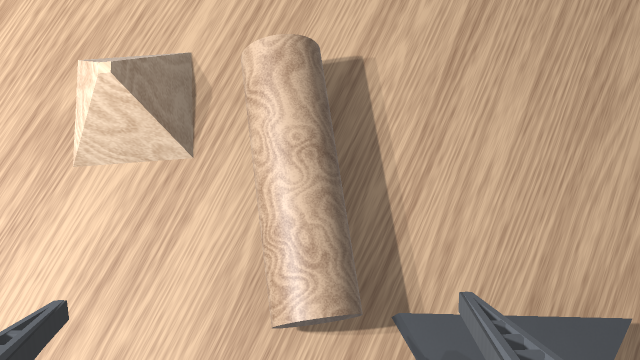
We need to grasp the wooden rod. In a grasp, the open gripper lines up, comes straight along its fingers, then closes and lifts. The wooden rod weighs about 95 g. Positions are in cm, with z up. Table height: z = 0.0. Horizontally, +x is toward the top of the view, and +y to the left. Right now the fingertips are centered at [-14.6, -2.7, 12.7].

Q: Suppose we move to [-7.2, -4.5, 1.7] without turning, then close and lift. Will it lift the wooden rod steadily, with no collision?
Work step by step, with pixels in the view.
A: Open fingertips: [222, 167] and [430, 163]
Their height above the table: 1.7 cm
Way in: clear.
The fingers overlap it by 2.7 cm from their tips.
Width at the pads: 3.9 cm
Once gripped, the pads press on it about 5° from head-on.
Weight: about 95 g
Center of mass: [297, 179]
The pads can hold that.
Answer: Yes
